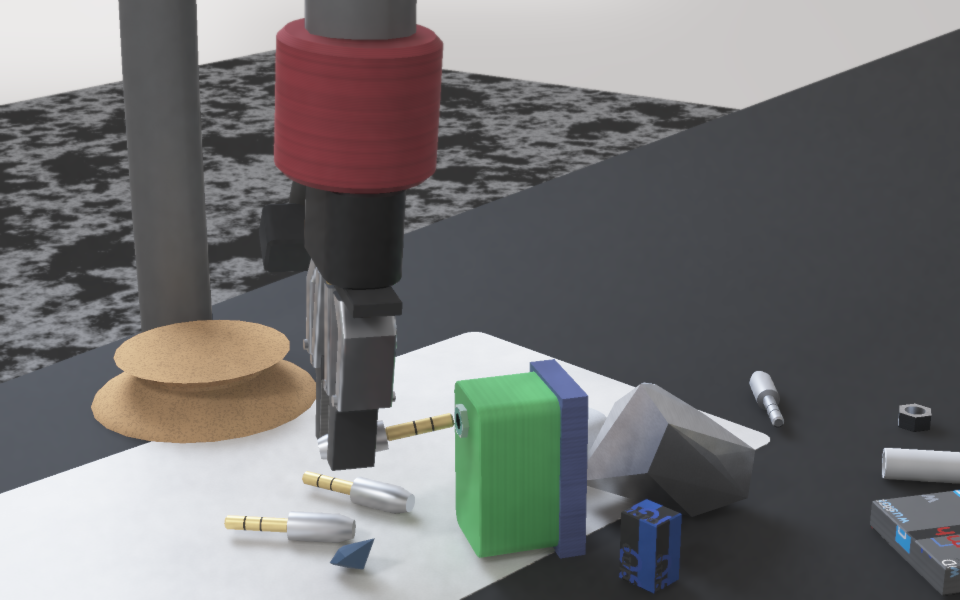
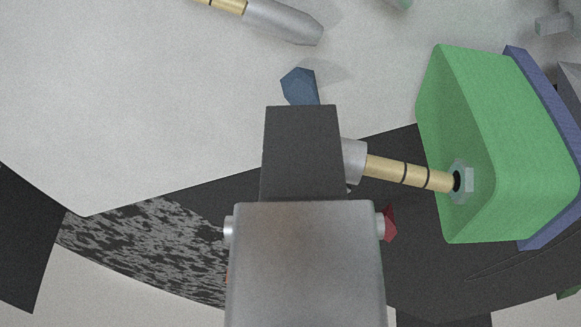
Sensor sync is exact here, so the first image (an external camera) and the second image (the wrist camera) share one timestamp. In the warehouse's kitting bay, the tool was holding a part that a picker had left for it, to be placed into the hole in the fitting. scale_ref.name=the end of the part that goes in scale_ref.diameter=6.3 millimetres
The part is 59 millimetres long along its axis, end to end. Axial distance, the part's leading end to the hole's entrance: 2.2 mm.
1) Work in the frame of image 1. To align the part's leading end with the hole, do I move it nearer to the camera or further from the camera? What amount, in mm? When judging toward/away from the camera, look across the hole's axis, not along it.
0 mm

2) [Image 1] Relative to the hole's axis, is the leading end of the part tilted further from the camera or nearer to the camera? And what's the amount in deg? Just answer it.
8 degrees nearer

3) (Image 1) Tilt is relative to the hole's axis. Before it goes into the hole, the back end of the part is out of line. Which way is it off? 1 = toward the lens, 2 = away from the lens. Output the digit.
2

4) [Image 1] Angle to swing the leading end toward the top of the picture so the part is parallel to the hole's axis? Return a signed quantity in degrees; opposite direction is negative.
-5

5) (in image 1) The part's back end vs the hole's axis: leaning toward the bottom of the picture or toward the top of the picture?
Down

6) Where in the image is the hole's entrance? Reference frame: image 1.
[458, 421]

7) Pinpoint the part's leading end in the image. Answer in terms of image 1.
[453, 419]

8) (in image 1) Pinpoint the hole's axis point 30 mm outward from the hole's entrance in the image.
[390, 429]

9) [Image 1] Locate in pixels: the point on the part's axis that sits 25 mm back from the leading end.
[396, 432]

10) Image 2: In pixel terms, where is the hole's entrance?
[456, 181]

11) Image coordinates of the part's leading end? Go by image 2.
[450, 183]

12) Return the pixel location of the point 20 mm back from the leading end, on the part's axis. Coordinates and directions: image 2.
[392, 170]

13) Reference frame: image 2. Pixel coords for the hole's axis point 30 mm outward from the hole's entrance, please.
[366, 178]

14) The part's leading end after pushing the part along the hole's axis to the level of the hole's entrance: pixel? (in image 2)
[456, 183]

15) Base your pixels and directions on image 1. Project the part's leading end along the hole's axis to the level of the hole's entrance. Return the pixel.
[458, 418]

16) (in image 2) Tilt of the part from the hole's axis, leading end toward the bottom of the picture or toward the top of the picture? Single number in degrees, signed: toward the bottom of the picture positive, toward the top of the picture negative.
+10

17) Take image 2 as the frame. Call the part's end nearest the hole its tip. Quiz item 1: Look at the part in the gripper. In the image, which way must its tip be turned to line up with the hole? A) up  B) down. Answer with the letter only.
A
